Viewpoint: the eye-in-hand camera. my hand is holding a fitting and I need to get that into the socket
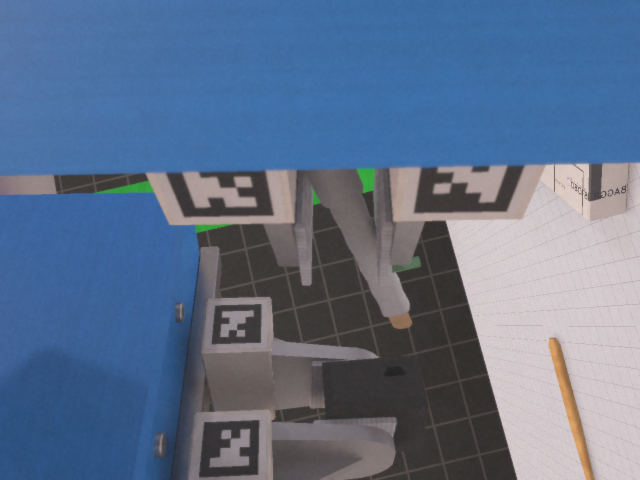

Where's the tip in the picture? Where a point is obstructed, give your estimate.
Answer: (404, 326)
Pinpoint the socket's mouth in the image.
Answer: (394, 370)
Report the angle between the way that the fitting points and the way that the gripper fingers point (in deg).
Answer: 21
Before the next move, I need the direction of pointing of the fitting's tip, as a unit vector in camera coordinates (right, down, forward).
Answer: [0.36, 0.64, 0.68]
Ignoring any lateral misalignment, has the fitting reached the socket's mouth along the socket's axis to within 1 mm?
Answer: no
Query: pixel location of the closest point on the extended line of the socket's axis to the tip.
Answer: (396, 344)
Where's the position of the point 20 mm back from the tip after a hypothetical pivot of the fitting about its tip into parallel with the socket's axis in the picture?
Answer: (409, 268)
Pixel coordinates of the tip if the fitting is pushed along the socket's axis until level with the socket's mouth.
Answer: (402, 353)
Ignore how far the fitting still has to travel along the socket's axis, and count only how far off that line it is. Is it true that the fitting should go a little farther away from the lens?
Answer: No
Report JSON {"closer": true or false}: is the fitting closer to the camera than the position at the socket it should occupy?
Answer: {"closer": false}
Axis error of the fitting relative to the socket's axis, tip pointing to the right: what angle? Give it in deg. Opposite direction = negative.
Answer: 17
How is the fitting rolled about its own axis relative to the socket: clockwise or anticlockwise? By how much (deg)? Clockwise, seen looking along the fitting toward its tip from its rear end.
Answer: 5° clockwise
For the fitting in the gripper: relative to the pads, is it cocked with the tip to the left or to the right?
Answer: right
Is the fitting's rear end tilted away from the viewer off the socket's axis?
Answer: no
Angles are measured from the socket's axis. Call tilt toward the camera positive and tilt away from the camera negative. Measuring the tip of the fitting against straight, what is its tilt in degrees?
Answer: -5°
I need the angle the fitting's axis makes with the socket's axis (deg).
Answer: 18
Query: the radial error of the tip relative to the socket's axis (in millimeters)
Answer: 5
